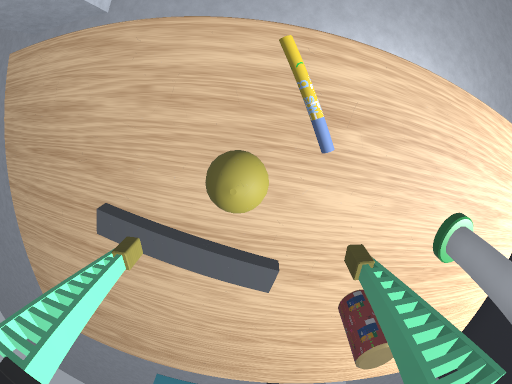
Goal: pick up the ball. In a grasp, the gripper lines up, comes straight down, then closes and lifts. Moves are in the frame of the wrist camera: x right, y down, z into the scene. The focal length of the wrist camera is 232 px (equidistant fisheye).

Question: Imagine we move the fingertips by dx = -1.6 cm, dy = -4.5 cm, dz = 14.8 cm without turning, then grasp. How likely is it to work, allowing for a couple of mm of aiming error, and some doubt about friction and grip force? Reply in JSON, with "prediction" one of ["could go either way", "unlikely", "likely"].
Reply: {"prediction": "likely"}
